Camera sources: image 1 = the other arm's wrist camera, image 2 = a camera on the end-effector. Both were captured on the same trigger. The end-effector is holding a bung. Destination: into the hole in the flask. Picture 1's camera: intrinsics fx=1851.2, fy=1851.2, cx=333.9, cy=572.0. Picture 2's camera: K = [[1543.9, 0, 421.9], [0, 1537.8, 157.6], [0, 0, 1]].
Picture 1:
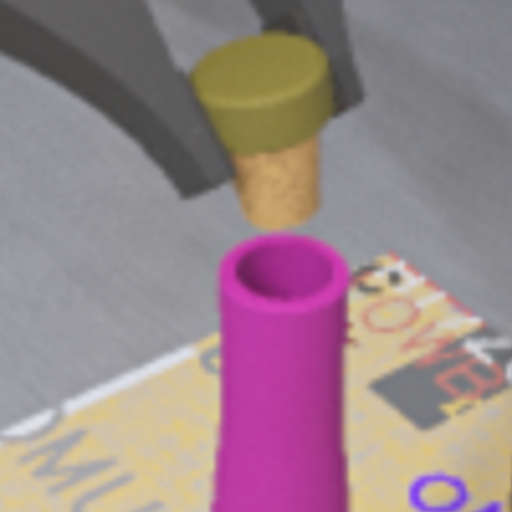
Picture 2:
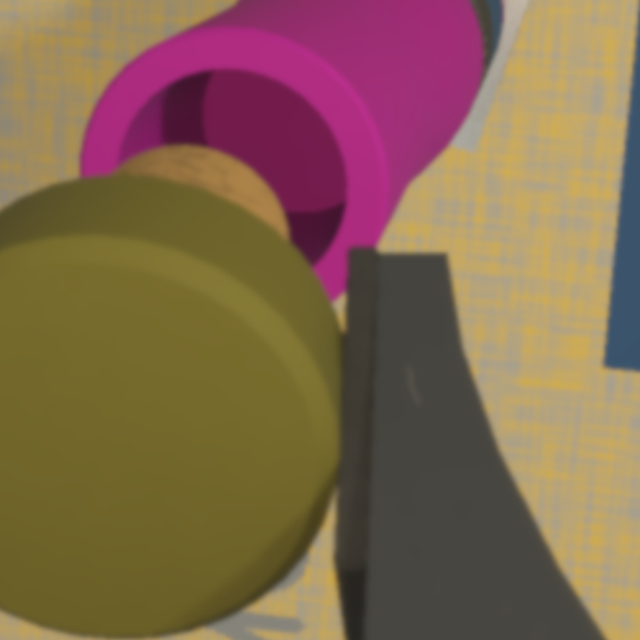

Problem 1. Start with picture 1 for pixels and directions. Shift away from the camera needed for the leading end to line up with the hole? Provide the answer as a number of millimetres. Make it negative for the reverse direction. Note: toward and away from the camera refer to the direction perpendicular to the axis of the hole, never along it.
-0.5
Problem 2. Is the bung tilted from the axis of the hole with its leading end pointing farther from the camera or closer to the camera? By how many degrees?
2 deg closer
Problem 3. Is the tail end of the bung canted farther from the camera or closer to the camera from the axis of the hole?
Farther
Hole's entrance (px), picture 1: x=284, y=270
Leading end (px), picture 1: x=281, y=207
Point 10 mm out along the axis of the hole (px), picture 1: x=285, y=224
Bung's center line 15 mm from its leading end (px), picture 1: x=268, y=132
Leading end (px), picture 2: x=187, y=240
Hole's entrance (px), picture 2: x=230, y=184
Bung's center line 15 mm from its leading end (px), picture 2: x=146, y=344
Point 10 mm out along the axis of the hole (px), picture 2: x=197, y=217
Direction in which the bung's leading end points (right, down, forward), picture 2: [0.01, -0.35, 0.94]
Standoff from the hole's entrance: 13.1 mm
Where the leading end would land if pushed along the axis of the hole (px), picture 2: x=232, y=194
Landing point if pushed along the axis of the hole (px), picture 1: x=281, y=269
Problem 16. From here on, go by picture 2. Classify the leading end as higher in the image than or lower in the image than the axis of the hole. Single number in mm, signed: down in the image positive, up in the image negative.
0.8
